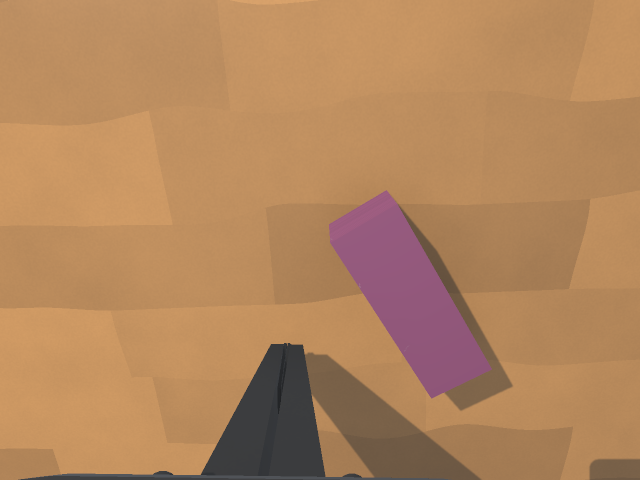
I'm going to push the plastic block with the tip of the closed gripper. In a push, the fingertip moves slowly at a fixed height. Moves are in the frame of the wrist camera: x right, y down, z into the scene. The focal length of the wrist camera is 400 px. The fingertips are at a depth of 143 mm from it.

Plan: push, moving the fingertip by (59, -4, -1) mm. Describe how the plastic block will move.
It slides, and turns counterclockwise by about 30° (seen from above).

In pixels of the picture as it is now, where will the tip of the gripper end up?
(453, 344)
